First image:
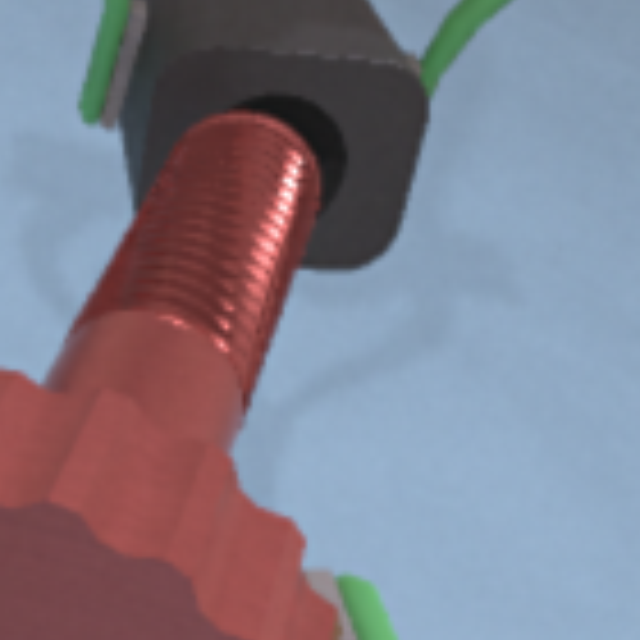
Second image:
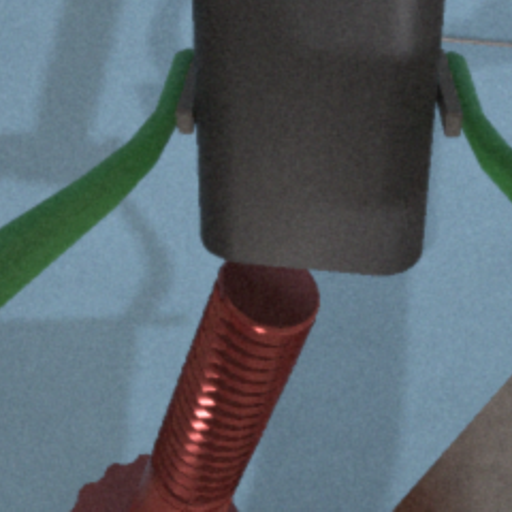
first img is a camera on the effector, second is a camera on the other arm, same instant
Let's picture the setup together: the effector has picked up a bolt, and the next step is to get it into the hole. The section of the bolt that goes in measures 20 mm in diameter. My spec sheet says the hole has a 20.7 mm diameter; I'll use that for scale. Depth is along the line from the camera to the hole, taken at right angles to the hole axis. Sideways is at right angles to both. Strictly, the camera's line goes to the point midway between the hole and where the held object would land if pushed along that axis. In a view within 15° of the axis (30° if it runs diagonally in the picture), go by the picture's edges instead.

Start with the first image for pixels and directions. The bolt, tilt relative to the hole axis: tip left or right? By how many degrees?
Right, 17°

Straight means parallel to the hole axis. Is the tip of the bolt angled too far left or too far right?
Too far right

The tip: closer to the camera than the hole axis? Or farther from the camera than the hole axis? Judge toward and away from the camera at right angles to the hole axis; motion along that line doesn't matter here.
Closer

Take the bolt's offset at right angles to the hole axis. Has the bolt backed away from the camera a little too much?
No
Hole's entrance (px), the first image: [269, 167]
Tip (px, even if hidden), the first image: [243, 184]
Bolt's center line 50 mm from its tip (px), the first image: [150, 386]
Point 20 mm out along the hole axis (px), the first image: [293, 232]
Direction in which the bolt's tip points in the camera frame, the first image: [0.31, -0.54, 0.78]
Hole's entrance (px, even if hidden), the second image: [309, 207]
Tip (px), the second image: [271, 284]
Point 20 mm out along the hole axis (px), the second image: [307, 298]
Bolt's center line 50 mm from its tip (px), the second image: [199, 456]
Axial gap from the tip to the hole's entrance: 14.6 mm
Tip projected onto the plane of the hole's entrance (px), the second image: [271, 216]
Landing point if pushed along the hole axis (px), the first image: [228, 139]

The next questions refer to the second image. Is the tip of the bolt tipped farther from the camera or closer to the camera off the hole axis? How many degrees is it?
Closer, 5°
